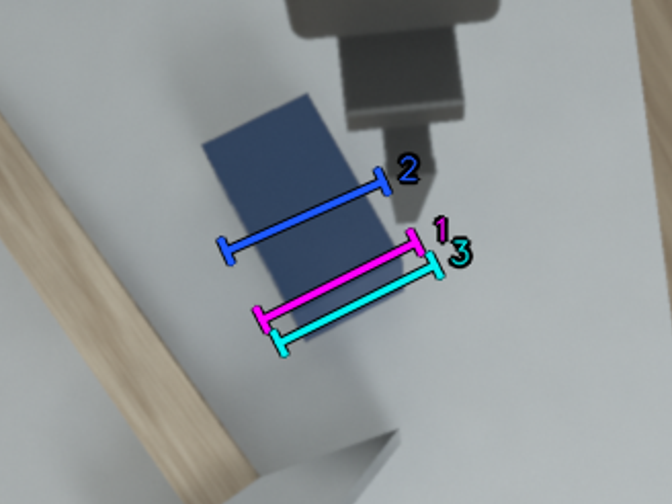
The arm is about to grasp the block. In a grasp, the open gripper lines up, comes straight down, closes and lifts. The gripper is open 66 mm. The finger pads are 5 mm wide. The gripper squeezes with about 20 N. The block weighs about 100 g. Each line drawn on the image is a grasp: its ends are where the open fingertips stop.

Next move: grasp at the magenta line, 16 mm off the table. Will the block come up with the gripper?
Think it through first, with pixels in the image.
Open fingertips: (262, 320) and (415, 242)
Way in: clear.
The fingers overlap it by 17 mm from their tips.
Width at the pads: 44 mm
Once gripped, the pads press on it head-on.
Weight: about 100 g
Center of mass: (306, 220), 27 mm horizontally from the middle of where it's gripped
The pads can hold that.
Answer: Yes.
